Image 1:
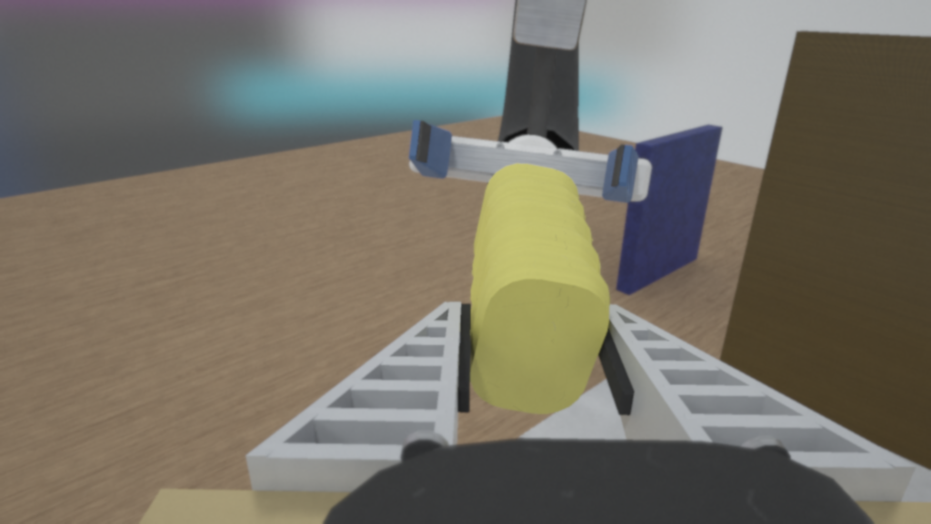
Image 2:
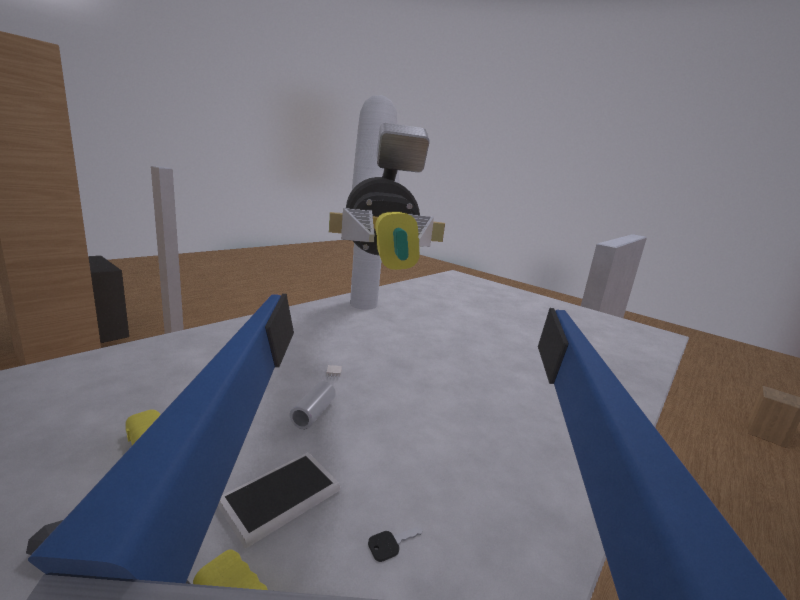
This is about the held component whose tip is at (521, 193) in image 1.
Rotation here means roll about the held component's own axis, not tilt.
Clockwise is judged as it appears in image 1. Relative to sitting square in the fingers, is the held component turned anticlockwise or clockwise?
clockwise
